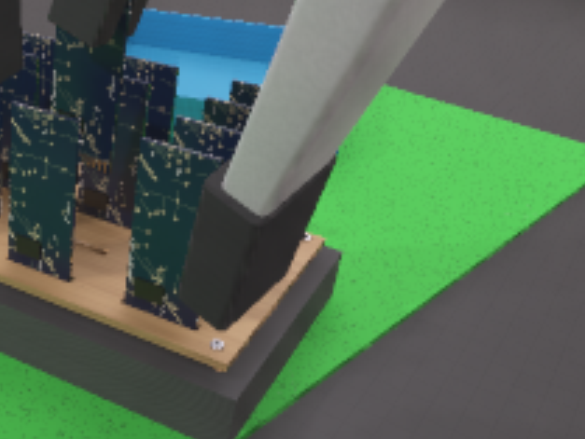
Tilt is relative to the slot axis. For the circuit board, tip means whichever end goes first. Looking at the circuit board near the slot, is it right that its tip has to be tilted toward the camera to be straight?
Yes
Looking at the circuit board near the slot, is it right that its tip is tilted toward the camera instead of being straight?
No
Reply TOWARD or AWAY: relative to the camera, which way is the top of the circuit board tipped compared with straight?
TOWARD
